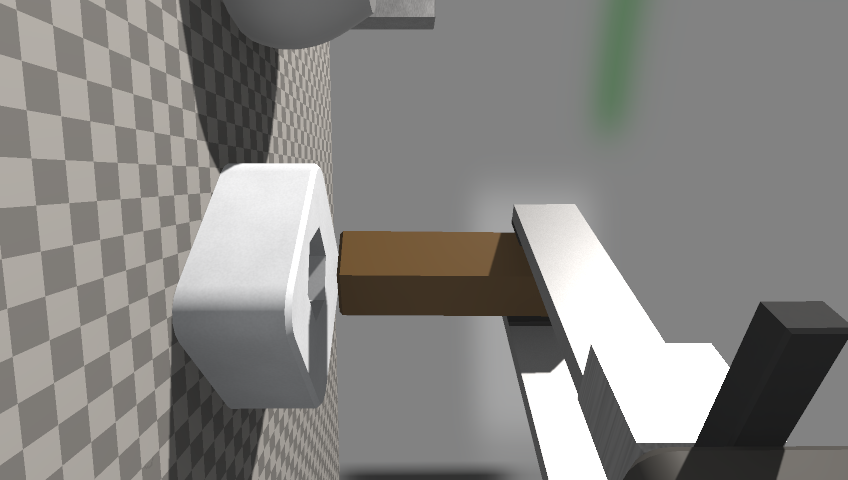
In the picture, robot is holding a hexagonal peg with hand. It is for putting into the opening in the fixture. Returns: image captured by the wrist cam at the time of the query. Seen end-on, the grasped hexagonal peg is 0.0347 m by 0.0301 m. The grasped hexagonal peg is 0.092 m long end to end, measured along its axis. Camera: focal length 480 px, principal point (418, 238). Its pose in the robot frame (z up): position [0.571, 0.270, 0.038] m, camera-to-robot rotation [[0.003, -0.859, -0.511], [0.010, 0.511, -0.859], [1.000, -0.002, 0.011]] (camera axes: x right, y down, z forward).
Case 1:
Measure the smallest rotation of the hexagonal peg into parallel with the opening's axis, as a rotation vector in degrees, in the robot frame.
[0, 1, 0]
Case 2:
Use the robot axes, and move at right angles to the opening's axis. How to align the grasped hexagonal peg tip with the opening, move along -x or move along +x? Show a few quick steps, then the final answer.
Move down in the image ≈ 0.8 mm, along [-0.82, 0.57, 0.00]
Move farther from the camera ≈ -2.5 mm, along [-0.57, -0.82, 0.00]
x: 0.8 × -0.82 + -2.5 × -0.57 = 0.8 mm
So: +x
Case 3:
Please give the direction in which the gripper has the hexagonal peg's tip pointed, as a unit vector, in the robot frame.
[0.02, 0.01, -1.00]
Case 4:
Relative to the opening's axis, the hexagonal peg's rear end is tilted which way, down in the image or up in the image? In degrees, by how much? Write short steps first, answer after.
Tip at (342, 271)
50 mm back along its center line: (476, 272)
If it were straight, that would be at (476, 270)
The difference has a component of 1.4 px down in the image
At about 2.67 px/mm, that's 1.4 / 2.67 = 0.5 mm
Its rear end leans asin(0.5 / 50) = 1° that way, so its tip points up in the image
So: 1° down
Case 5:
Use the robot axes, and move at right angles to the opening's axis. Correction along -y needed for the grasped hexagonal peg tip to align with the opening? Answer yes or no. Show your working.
Move down in the image ≈ 0.8 mm, along [-0.82, 0.57, 0.00]
Move farther from the camera ≈ -2.5 mm, along [-0.57, -0.82, 0.00]
y: 0.8 × 0.57 + -2.5 × -0.82 = 2.5 mm
So: no
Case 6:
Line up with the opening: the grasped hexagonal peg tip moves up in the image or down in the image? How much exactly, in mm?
0.8 mm down
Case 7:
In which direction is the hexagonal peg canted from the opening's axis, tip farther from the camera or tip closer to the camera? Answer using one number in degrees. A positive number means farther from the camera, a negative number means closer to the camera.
-1
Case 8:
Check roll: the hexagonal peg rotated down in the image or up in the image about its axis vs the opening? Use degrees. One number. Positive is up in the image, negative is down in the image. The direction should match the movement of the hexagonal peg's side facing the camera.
19
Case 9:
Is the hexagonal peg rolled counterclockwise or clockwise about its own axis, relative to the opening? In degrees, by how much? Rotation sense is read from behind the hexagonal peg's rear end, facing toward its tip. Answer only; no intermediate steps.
19° clockwise
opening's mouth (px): (317, 273)
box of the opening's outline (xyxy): [307, 228, 325, 319]
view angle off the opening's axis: 79°
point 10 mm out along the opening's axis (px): (344, 273)
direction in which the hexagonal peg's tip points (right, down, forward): [-1.00, -0.01, -0.03]
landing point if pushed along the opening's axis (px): (319, 271)
